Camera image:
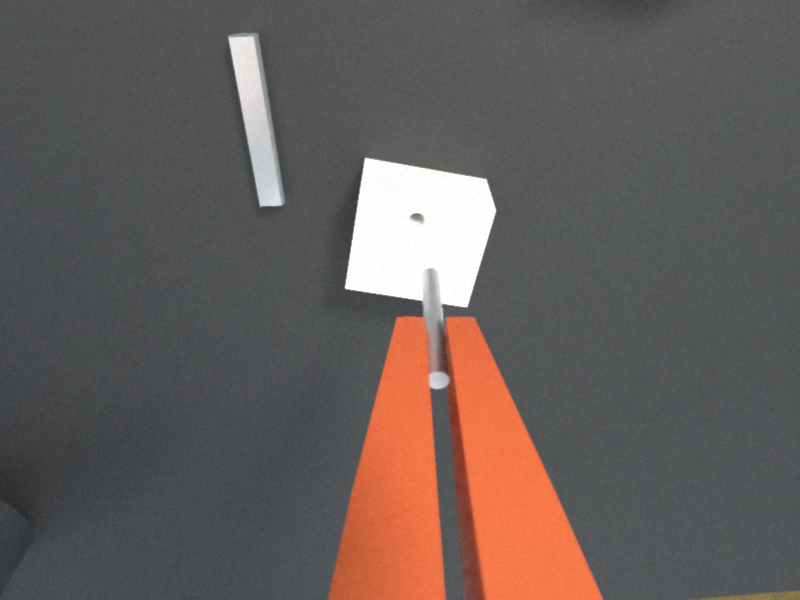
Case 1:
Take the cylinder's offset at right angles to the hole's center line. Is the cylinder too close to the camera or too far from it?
Too far

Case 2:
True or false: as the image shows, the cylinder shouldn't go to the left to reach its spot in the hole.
False

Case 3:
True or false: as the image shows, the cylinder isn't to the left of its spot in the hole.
True

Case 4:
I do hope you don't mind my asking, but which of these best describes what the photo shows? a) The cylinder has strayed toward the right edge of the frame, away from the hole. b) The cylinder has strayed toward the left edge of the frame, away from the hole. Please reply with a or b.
a
